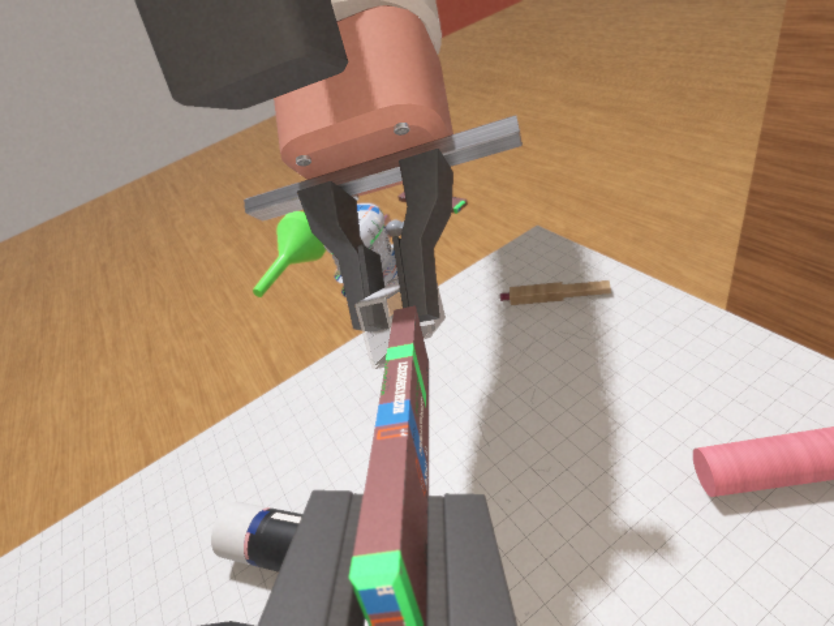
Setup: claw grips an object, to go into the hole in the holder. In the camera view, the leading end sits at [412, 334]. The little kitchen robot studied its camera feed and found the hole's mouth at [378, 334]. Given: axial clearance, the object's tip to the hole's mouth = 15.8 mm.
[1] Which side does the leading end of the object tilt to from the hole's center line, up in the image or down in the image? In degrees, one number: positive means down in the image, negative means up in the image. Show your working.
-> Leading end at [412, 334]
50 mm back along its center line: [402, 471]
If it were straight, that would be at [334, 415]
The difference has a component of 54.6 px down in the image
At about 5.72 px/mm, that's 54.6 / 5.72 = 9.5 mm
Its tail end leans asin(9.5 / 50) = 11° that way, so its leading end points up in the image
So: -11
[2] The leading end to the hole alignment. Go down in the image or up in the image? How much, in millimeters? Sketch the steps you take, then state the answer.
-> Leading end at [412, 334], hole at [378, 334]
Gap along the axis ≈ 15.8 mm
Pushed straight in, it lands at [425, 320]
Its miss has a component of 16.7 px up in the image
Scale that way ≈ 3.34 px/mm
Offset = 16.7 / 3.34 = 5.0 mm
So: 5.0 mm down
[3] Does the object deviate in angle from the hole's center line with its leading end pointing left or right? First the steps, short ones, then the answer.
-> Leading end at [412, 334]
50 mm back along its center line: [402, 471]
If it were straight, that would be at [334, 415]
The difference has a component of 63.2 px right
At about 5.95 px/mm, that's 63.2 / 5.95 = 10.6 mm
Its tail end leans asin(10.6 / 50) = 12° that way, so its leading end points left
So: Left
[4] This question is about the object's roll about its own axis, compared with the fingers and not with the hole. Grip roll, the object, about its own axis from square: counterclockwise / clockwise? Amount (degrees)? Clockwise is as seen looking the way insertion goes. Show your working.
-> Across its leading end, its midline runs from [404, 336] to [419, 333]
Square in the fingers, that would run from [404, 334] to [419, 335]
So it's rolled about 13° counterclockwise
So: 13° counterclockwise
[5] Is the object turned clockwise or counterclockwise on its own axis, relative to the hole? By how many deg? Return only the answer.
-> 3° clockwise
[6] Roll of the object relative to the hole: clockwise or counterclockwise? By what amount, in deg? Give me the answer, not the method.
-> 3° clockwise
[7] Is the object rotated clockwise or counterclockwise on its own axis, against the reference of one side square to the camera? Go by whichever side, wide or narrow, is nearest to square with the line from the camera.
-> Counterclockwise
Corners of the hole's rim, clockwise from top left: [359, 307], [382, 302], [397, 361], [374, 365]
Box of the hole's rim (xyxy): [359, 302, 397, 365]
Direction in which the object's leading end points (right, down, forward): [0.04, -0.40, 0.91]
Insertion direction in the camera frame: [0.25, -0.22, 0.94]
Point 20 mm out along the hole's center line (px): [354, 354]
